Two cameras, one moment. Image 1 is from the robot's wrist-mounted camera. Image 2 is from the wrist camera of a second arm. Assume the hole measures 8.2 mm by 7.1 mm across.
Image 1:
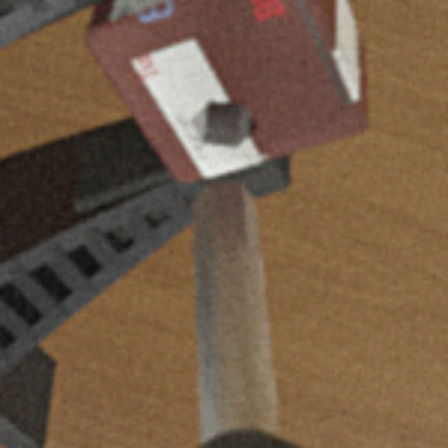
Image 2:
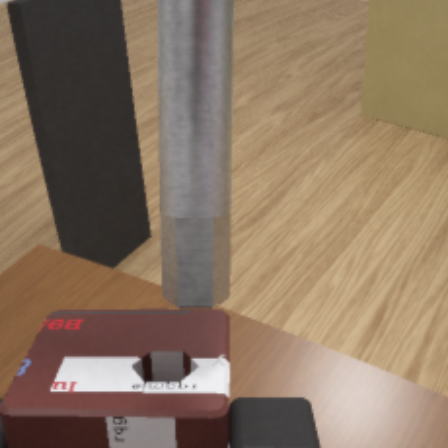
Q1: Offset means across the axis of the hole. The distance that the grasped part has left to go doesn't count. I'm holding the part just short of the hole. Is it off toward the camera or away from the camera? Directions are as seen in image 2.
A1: It's off toward the camera.
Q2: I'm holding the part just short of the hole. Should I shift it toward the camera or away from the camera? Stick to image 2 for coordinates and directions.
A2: I should shift it away from the camera.
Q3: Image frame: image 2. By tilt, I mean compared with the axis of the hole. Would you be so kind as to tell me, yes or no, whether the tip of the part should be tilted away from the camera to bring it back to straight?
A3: Yes
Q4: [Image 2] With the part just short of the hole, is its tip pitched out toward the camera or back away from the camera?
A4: Out toward the camera
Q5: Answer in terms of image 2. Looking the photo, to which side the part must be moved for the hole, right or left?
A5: Left
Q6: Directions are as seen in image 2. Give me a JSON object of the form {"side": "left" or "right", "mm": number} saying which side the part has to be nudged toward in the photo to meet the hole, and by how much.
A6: {"side": "left", "mm": 3.8}
